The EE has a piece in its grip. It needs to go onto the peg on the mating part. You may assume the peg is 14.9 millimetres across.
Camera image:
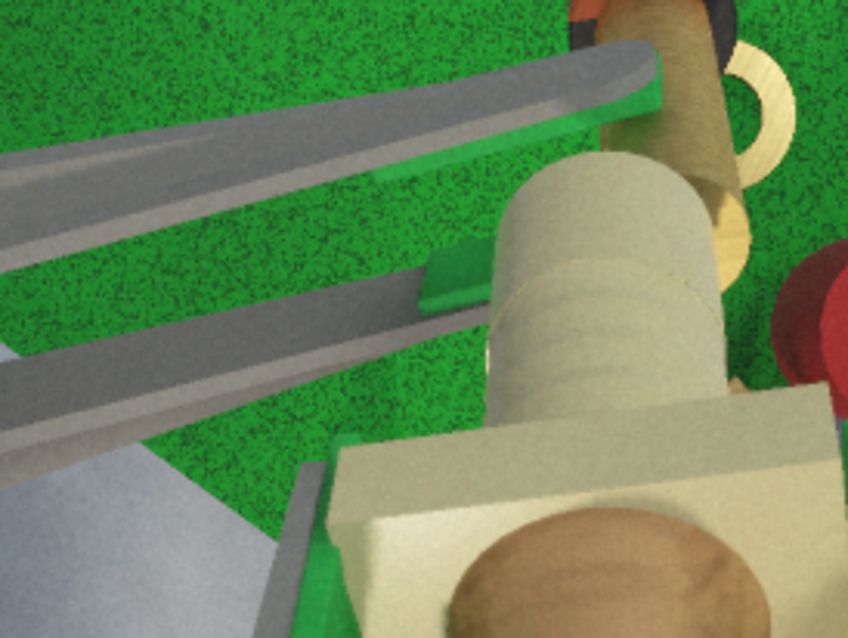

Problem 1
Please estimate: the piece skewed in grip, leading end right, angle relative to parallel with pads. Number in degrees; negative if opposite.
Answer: 1
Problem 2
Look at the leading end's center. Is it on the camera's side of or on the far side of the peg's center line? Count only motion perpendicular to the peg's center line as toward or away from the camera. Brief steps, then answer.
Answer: Leading end at (604, 249), peg at (676, 242)
Gap along the axis ≈ 3.3 mm
Pushed straight on, it lands at (604, 235)
Its miss has a component of 14.0 px towards the camera
Scale that way ≈ 9.01 px/mm
Offset = 14.0 / 9.01 = 1.6 mm
So: camera's side
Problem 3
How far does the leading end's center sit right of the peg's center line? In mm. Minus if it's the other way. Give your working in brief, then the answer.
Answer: Leading end at (604, 249), peg at (676, 242)
Gap along the axis ≈ 3.3 mm
Pushed straight on, it lands at (604, 235)
Its miss has a component of 71.1 px left
Scale that way ≈ 9.88 px/mm
Offset = 71.1 / 9.88 = 7.2 mm
So: -7.2
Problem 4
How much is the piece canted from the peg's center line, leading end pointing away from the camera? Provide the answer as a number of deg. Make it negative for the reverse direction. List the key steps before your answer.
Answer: Leading end at (604, 249)
50 mm back along its center line: (607, 576)
If it were straight, that would be at (614, 533)
The difference has a component of 43.9 px away from the camera
At about 10.54 px/mm, that's 43.9 / 10.54 = 4.2 mm
Its rear end leans asin(4.2 / 50) = 5° that way, so its leading end points towards the camera
So: -5
